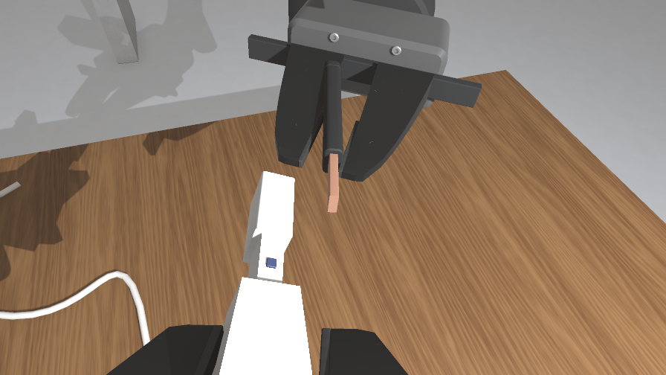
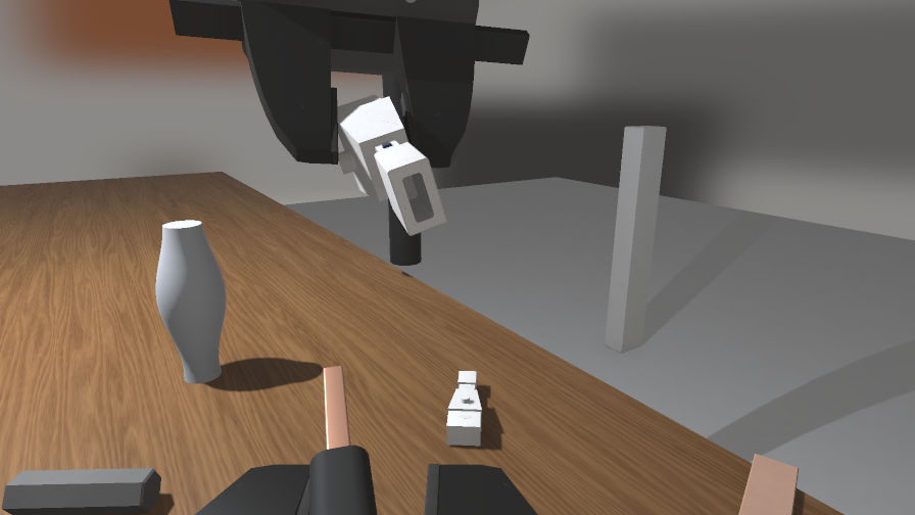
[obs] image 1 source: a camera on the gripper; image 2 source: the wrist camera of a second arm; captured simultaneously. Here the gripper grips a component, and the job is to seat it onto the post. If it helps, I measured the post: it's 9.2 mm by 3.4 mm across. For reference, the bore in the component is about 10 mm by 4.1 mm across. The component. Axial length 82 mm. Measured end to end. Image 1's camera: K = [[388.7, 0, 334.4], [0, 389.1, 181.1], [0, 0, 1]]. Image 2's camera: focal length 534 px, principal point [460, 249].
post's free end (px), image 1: [333, 204]
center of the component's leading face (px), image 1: [272, 191]
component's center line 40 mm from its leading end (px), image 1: [258, 337]
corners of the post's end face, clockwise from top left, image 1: [329, 195], [339, 196], [336, 212], [327, 212]
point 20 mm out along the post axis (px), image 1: [333, 250]
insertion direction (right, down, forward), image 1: [-0.01, -0.71, 0.70]
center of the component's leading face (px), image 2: [418, 198]
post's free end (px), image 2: [335, 389]
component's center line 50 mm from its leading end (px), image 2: [380, 152]
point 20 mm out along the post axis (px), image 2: [331, 333]
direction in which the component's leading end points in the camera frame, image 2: [0.29, 0.35, -0.89]
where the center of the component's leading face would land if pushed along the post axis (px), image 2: [441, 231]
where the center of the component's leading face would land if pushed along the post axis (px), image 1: [278, 141]
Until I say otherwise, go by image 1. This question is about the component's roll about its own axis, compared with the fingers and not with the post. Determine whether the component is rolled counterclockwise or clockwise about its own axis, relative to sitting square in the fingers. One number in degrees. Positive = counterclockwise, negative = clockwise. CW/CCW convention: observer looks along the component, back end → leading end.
-21
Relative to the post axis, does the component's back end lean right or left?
right
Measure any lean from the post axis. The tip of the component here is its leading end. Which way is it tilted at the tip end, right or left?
left
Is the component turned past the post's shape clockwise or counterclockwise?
clockwise
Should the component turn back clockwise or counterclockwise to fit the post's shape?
counterclockwise
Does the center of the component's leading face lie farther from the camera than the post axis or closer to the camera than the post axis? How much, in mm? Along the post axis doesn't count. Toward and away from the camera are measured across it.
closer, 28.1 mm
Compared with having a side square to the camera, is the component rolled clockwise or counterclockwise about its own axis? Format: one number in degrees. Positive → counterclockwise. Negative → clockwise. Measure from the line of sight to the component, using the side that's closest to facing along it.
-12
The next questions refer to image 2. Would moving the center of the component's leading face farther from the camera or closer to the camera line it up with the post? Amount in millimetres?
farther, 23.4 mm
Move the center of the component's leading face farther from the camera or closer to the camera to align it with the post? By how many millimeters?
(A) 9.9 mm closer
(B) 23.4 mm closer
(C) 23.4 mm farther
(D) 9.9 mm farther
C
